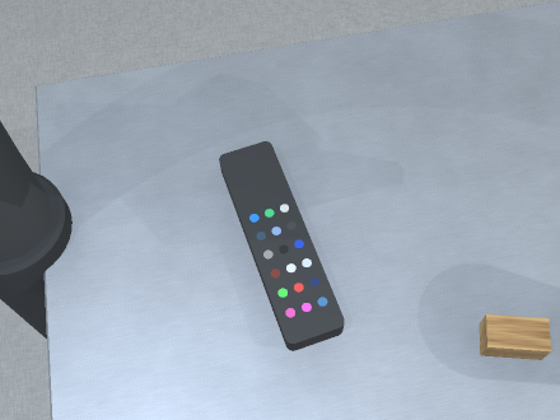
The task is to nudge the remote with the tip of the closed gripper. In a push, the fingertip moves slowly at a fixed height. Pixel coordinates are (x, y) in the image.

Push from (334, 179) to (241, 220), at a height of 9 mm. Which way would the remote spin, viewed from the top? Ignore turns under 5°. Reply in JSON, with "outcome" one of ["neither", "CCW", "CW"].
{"outcome": "CCW"}
